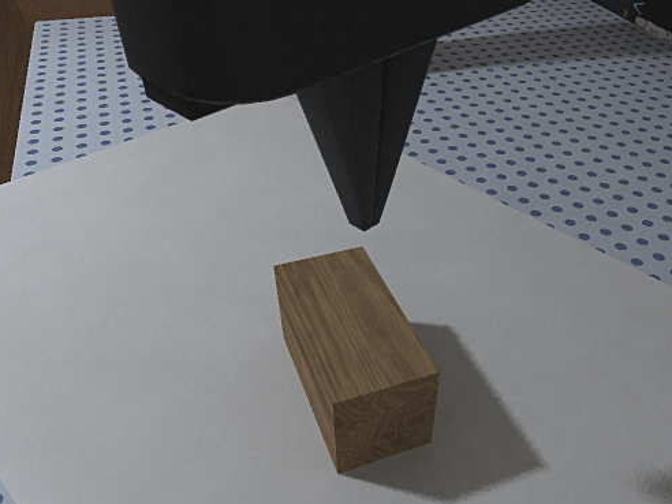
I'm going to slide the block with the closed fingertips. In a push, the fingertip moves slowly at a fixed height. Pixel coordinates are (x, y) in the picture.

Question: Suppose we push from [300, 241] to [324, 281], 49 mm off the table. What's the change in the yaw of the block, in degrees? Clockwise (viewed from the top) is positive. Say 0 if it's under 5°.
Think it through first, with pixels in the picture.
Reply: In the picture, it goes mostly down.
The center of mass is at [350, 352]. Projected to the push's height, it's at [349, 321].
The push's line passes through the center of mass.
Pushing down, through the center of mass, slides it with almost no turn.
Answer: 0
